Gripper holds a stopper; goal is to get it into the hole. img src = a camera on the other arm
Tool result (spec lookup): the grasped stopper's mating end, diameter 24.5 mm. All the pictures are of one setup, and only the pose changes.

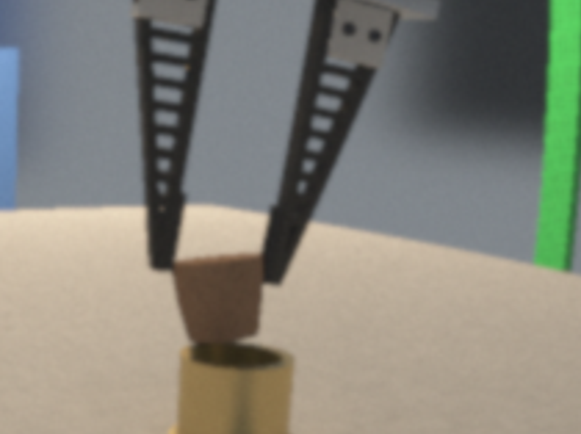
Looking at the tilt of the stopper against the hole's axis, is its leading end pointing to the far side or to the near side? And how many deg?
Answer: Near side, 3°
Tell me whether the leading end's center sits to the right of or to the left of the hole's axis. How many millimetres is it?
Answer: Left, 4.2 mm
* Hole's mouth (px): (237, 354)
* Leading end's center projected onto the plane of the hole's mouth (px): (223, 342)

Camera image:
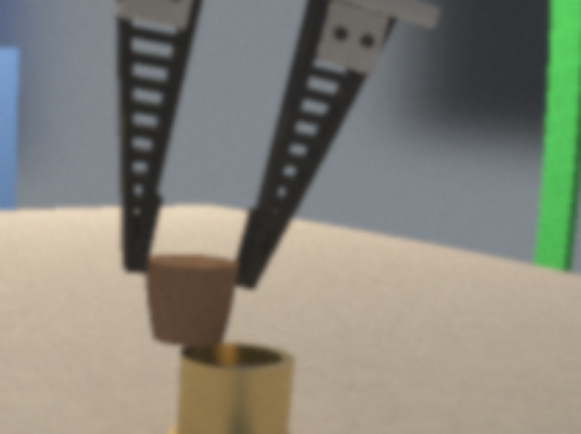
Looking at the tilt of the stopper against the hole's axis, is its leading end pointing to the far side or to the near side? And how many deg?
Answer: 0°
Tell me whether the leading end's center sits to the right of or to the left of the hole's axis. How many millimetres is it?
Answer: Left, 13.9 mm
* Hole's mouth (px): (237, 354)
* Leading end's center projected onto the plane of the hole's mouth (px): (188, 342)

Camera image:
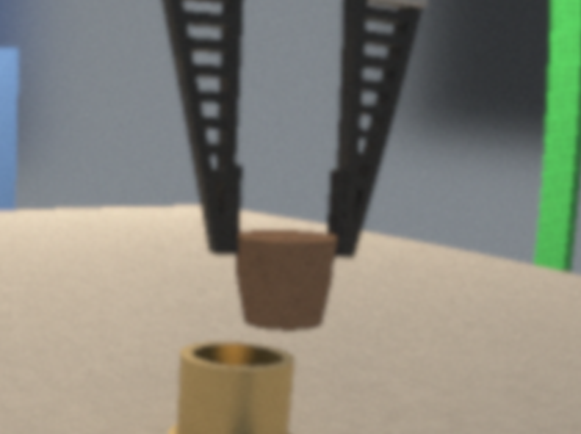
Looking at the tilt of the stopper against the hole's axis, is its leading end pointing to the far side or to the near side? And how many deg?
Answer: Far side, 1°
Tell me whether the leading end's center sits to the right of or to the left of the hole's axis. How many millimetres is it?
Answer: Right, 11.3 mm
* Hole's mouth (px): (237, 354)
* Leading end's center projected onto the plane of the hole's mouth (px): (279, 366)

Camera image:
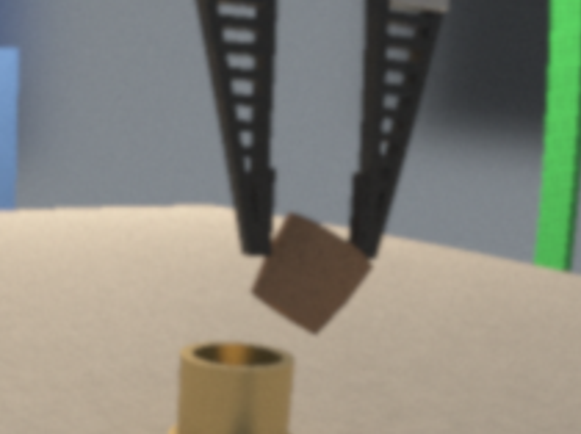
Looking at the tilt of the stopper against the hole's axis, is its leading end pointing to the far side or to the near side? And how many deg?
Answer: Near side, 16°
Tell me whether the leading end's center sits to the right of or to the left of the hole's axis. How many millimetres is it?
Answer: Right, 11.2 mm
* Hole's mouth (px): (237, 354)
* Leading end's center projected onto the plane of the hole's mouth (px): (279, 368)
